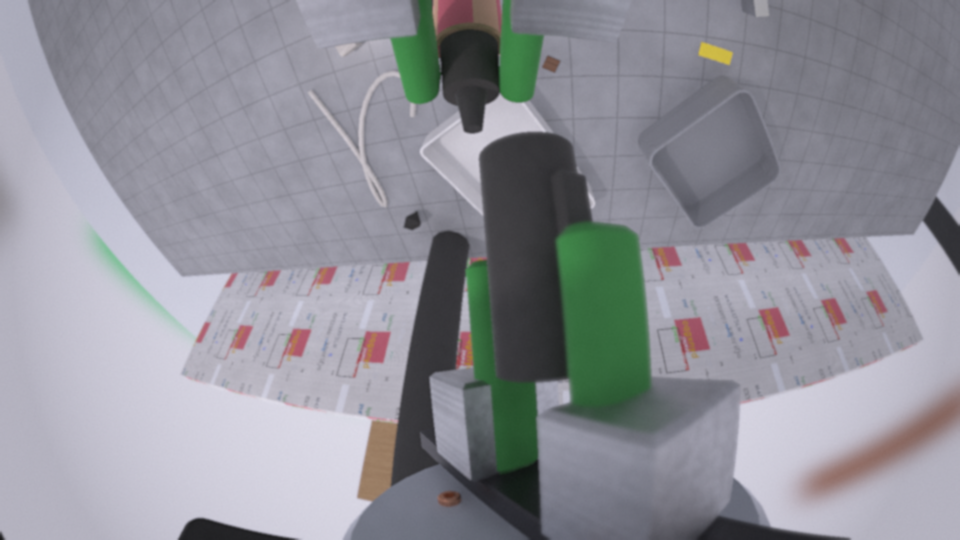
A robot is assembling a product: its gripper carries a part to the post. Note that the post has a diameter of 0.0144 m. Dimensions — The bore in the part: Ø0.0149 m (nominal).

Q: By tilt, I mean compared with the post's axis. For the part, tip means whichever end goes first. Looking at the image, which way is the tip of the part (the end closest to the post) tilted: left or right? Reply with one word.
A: left
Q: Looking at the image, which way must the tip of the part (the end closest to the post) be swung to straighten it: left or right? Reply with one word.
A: right
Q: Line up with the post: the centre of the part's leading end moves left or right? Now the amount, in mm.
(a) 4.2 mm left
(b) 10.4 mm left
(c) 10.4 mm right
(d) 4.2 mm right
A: b
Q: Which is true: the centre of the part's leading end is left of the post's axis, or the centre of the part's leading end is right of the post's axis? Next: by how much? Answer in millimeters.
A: Right, 10.4 mm
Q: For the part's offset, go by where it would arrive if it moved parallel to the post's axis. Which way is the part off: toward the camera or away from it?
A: Toward the camera, 6.4 mm.
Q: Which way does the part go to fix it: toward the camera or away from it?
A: Away from the camera, 6.4 mm.
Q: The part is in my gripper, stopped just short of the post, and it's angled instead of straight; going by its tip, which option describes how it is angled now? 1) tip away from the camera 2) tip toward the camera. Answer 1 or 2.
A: 1
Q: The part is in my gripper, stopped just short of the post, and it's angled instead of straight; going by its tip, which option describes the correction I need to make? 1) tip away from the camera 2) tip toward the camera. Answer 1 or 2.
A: 2
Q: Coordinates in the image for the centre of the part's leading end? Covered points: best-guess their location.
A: [526, 154]
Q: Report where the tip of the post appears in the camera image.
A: [473, 129]
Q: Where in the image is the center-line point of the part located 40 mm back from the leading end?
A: [548, 369]
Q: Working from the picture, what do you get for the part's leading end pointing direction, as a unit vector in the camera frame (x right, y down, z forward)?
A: [-0.08, -0.99, 0.14]
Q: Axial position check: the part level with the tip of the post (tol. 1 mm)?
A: No
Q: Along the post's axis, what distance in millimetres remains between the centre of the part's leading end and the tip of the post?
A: 9.0 mm
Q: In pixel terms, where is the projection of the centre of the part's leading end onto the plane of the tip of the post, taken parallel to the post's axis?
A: [522, 113]
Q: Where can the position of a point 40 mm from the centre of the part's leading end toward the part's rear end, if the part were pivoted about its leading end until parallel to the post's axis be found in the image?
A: [539, 366]
